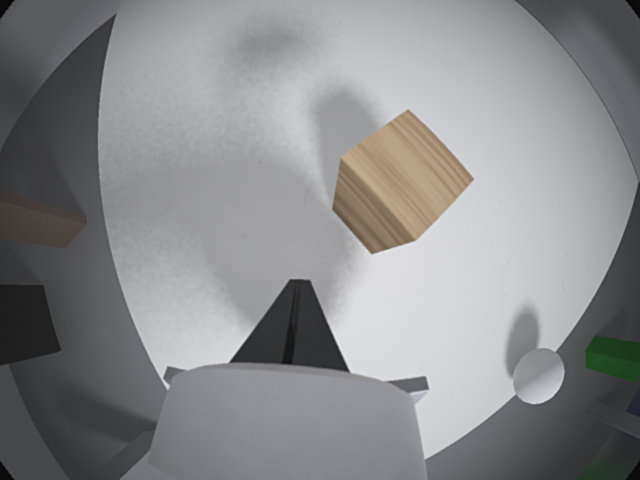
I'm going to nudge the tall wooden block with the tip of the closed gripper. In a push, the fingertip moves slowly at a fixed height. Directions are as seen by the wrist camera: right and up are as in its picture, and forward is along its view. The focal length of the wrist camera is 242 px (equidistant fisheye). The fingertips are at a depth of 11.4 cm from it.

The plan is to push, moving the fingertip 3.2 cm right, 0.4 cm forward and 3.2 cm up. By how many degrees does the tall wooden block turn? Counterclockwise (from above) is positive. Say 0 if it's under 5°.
0

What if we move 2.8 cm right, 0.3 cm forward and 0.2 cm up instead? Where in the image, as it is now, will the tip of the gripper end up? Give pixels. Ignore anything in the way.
(357, 281)

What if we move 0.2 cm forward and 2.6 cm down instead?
(301, 336)

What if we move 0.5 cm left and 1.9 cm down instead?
(291, 323)
